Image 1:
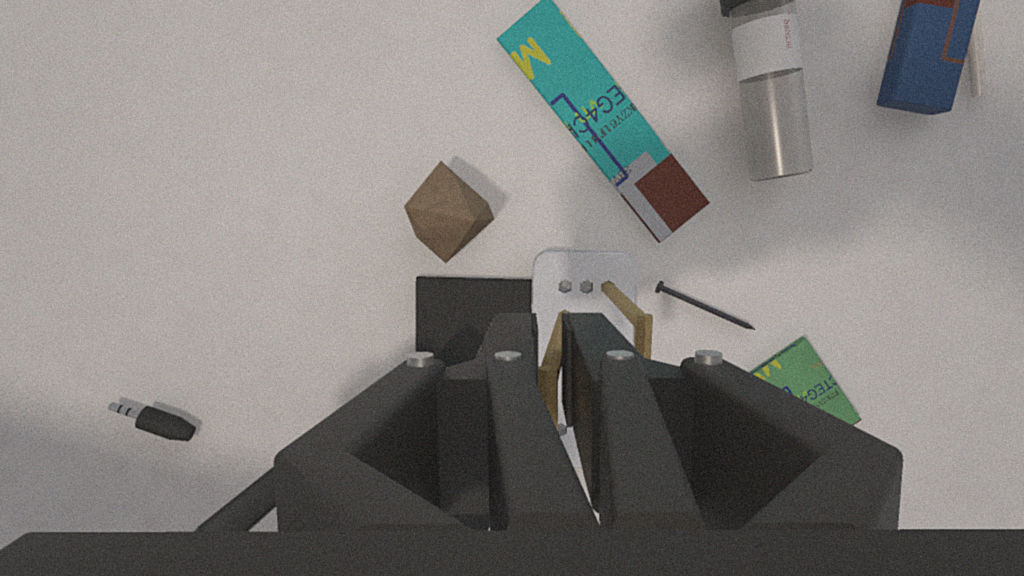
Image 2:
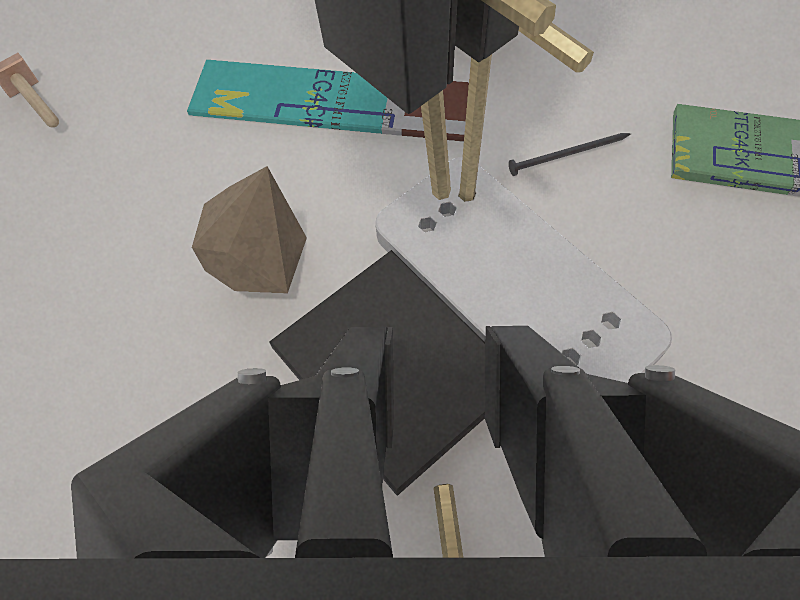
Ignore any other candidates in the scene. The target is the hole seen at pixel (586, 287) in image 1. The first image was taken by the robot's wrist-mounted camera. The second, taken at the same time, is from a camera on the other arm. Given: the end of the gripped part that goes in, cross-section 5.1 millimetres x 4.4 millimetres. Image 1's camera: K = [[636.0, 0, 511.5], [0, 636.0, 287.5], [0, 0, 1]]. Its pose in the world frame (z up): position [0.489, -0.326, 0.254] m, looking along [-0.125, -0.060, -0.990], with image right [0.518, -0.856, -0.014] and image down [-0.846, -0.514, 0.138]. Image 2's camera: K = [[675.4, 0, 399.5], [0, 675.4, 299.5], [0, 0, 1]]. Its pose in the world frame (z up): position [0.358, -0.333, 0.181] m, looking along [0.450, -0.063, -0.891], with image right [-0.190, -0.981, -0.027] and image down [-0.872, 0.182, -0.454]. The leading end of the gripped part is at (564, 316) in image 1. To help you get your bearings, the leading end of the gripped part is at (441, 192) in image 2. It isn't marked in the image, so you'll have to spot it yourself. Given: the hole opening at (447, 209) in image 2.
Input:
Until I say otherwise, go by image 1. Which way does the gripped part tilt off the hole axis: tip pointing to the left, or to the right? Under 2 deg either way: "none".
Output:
Right

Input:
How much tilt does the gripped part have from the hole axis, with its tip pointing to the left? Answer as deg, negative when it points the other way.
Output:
-7

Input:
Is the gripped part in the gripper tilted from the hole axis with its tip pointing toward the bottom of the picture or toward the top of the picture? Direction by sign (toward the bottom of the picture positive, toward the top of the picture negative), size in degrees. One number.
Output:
0

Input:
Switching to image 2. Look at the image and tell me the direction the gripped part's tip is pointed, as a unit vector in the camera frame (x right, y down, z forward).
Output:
[0.11, 0.38, 0.92]

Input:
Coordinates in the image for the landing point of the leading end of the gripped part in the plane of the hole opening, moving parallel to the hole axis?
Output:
(439, 242)

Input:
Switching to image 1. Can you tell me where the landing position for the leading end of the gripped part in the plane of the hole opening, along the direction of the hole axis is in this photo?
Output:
(560, 304)

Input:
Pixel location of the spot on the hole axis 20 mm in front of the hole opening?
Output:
(592, 294)

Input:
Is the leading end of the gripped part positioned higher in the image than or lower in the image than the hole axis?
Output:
Lower

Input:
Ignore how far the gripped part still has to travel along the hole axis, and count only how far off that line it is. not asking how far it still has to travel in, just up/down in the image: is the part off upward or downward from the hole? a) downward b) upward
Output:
a

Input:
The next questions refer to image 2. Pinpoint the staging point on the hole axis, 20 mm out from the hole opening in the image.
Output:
(450, 168)

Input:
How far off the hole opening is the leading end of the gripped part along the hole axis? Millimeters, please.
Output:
25.0 mm

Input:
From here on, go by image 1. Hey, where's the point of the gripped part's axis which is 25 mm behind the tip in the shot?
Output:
(561, 330)
